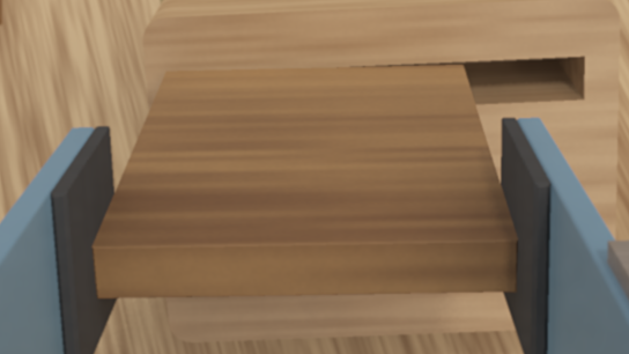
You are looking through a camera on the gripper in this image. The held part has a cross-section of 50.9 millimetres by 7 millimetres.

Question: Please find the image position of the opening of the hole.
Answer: (433, 84)
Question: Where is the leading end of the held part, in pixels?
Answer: (314, 86)
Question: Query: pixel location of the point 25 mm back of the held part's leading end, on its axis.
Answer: (311, 140)
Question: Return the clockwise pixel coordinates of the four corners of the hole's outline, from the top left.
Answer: (282, 69), (585, 56), (584, 100), (285, 113)
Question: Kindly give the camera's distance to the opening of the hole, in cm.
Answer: 21.2 cm
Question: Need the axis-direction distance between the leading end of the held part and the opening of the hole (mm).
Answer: 0
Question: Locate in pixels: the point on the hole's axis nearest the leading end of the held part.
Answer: (434, 85)
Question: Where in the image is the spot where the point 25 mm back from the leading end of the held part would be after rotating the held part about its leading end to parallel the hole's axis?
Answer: (312, 133)
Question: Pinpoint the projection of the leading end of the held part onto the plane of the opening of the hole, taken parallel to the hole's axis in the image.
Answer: (314, 86)
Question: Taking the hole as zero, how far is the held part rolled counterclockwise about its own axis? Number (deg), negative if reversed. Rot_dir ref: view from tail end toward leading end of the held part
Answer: -1
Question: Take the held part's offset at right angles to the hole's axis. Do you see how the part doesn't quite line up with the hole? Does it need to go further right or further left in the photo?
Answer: It needs to go further right.
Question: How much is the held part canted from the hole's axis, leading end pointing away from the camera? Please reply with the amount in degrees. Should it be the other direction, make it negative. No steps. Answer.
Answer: -3
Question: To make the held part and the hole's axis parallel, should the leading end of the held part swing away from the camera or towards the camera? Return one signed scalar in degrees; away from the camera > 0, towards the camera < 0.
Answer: 3
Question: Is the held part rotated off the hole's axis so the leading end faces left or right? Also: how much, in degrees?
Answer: 1° right
